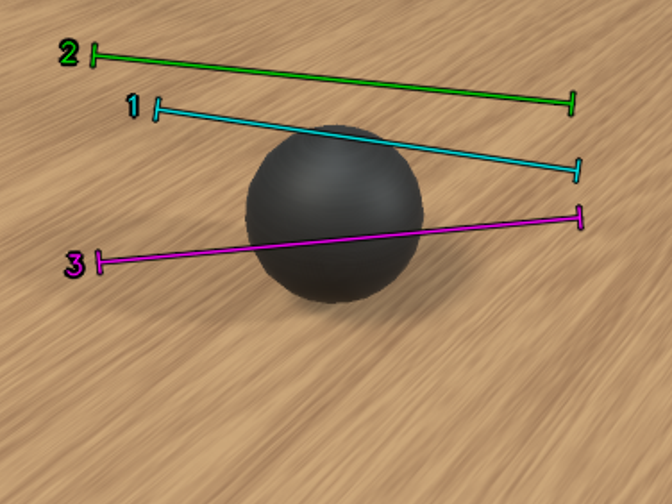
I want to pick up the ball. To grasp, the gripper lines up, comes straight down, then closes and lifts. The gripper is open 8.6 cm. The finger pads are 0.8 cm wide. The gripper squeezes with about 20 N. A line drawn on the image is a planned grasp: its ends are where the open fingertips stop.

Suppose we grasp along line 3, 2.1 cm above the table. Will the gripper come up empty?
Yes.
